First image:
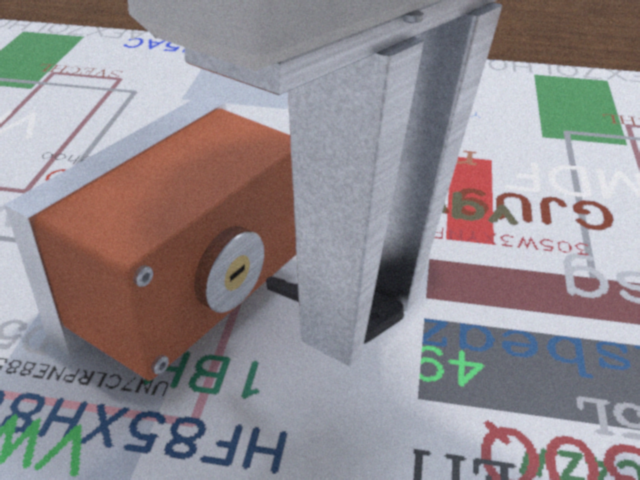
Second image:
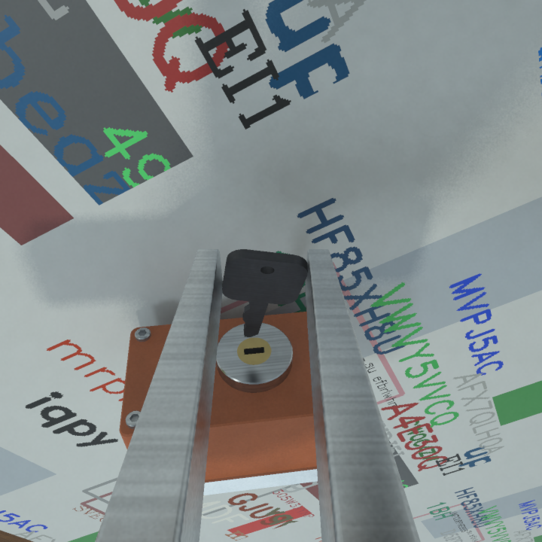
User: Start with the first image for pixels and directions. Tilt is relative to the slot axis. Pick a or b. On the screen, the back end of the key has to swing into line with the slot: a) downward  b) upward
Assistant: a
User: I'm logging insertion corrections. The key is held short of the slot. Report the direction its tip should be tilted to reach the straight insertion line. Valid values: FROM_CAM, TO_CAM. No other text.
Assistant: TO_CAM
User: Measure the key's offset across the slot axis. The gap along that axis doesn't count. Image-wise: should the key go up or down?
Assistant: Down
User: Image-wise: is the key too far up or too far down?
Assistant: Too far up
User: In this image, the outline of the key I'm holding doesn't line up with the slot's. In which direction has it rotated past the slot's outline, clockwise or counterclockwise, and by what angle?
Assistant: Clockwise, 7°.
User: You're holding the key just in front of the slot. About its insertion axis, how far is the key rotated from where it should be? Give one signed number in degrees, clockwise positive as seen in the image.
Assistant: +7°
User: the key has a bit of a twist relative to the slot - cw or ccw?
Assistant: cw
